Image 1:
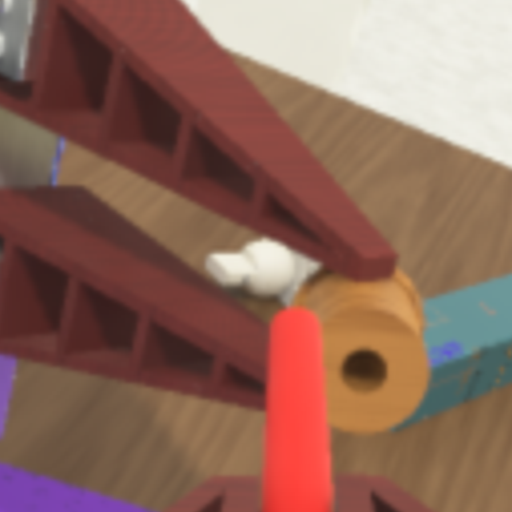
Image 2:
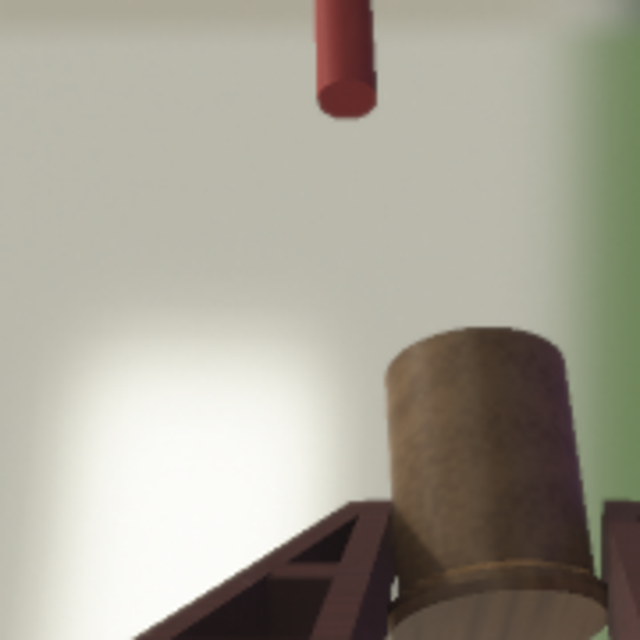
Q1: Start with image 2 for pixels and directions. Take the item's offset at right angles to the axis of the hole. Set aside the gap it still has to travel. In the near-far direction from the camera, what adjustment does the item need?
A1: Move it farther from the camera.

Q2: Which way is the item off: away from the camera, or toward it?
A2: toward

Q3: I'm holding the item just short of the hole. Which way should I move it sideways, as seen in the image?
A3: Right.

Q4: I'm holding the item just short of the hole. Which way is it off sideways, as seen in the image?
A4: Left.

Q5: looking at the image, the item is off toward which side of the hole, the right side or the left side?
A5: the left side
